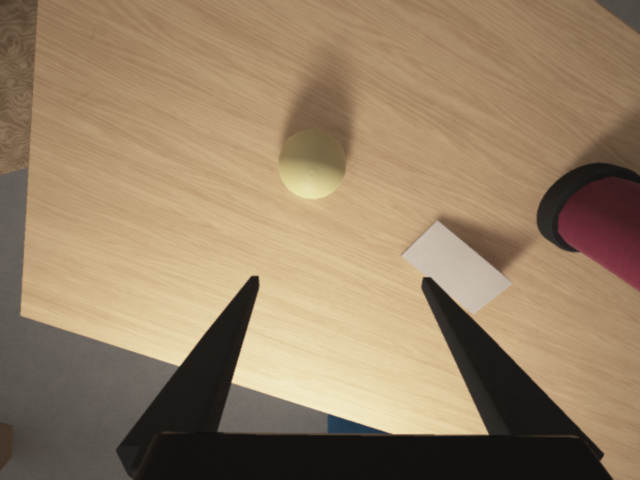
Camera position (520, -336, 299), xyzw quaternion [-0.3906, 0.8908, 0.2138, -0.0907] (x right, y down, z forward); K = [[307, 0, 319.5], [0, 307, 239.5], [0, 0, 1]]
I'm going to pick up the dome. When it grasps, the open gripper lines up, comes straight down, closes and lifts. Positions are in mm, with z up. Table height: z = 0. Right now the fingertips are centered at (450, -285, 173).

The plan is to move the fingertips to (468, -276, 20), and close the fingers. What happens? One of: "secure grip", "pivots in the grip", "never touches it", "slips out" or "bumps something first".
slips out
